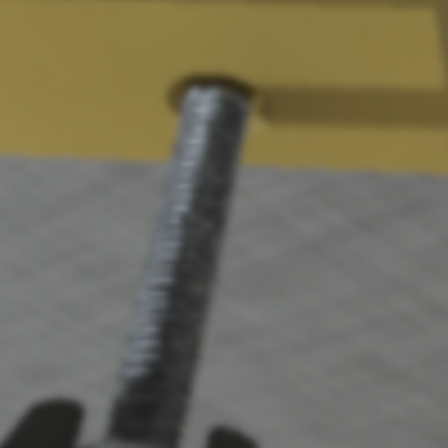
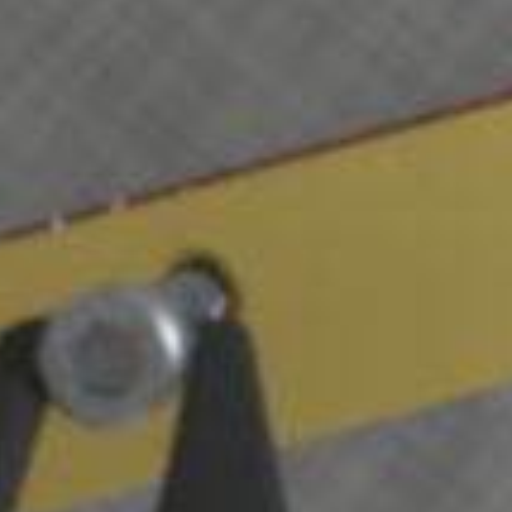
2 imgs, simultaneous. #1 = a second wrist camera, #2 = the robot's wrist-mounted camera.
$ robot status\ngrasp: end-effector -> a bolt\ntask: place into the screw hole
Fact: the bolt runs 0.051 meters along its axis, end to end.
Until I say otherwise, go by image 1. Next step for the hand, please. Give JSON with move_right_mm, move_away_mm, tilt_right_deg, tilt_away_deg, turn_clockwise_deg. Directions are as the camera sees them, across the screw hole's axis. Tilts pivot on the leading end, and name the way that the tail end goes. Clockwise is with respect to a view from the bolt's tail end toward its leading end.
{"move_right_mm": 0.1, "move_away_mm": 0.0, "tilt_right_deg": 0, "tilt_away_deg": 0, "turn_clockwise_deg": 0}
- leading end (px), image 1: x=218, y=105
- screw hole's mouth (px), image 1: x=219, y=105
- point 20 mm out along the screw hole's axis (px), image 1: x=185, y=258
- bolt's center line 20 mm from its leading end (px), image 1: x=183, y=259
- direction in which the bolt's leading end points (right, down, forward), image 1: [0.11, -0.82, 0.57]
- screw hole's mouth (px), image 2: x=190, y=302
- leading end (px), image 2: x=191, y=302
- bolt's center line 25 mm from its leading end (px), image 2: x=156, y=327
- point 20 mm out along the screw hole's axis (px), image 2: x=163, y=321
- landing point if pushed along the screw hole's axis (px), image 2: x=192, y=302
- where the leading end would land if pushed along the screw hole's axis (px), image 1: x=218, y=104
